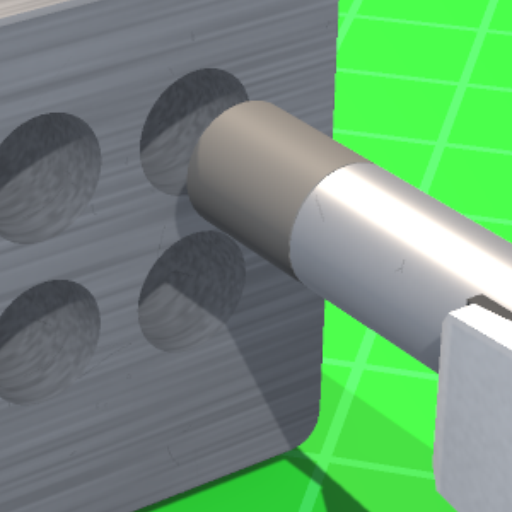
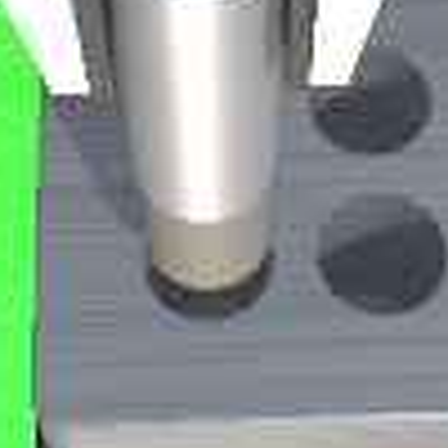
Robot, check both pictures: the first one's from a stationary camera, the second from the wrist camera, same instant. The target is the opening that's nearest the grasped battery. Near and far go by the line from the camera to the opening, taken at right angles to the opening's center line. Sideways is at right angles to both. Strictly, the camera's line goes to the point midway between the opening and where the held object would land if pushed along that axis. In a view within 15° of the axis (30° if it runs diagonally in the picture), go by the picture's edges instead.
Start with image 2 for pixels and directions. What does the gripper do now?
It's lined up and straight, so guide it straight in.
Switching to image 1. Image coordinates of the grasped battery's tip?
(238, 161)
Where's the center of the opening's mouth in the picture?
(195, 132)
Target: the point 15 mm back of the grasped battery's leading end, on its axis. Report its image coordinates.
(360, 237)
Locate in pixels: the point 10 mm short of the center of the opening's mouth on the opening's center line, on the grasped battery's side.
(272, 179)
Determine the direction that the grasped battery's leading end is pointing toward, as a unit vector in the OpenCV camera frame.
[-0.55, -0.35, 0.76]
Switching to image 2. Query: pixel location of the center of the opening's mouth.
(208, 258)
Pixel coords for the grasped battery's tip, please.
(207, 229)
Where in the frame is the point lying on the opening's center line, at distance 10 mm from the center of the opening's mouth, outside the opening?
(205, 209)
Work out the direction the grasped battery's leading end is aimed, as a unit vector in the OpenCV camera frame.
[0.01, 0.50, 0.86]
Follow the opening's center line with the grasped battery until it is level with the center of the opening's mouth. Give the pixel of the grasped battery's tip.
(209, 257)
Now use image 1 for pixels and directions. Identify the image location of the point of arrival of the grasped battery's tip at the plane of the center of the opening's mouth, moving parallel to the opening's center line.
(194, 134)
